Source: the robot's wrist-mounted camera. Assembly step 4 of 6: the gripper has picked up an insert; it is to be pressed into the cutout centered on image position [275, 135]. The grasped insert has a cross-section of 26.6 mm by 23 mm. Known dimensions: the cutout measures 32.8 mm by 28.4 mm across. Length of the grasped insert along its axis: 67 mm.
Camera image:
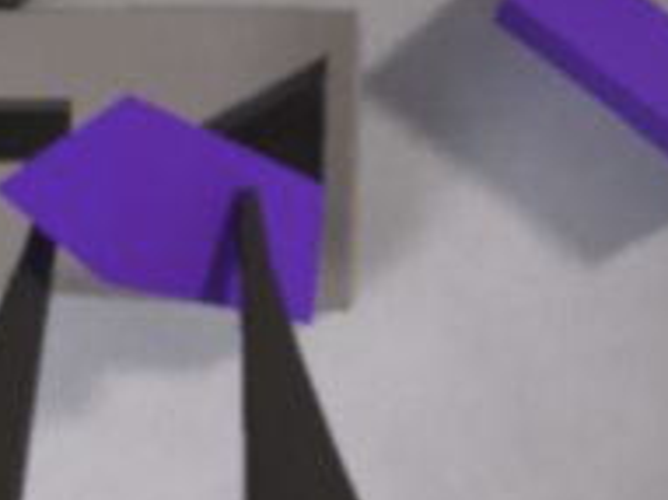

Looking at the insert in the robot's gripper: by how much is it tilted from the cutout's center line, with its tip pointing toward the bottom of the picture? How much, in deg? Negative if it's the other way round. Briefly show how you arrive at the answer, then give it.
Tip at (283, 254)
50 mm back along its center line: (139, 208)
If it were straight, that would be at (248, 261)
The difference has a component of 53.0 px toward the top of the picture
At about 6.7 px/mm, that's 53.0 / 6.7 = 7.9 mm
Its rear end leans asin(7.9 / 50) = 9° that way, so its tip points toward the bottom of the picture
So: 9

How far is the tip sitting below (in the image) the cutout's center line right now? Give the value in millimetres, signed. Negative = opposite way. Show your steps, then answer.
Tip at (283, 254), cutout at (275, 135)
Gap along the axis ≈ 7.9 mm
Pushed straight in, it lands at (287, 253)
Its miss has a component of 117.9 px toward the bottom of the picture
Scale that way ≈ 4.98 px/mm
Offset = 117.9 / 4.98 = 23.7 mm
So: 23.7

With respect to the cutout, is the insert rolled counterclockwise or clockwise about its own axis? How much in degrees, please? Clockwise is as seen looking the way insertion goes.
Clockwise, 1°
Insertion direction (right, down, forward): [0.26, 0.03, 0.97]
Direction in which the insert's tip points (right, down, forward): [0.57, 0.18, 0.80]
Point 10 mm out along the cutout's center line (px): (270, 131)
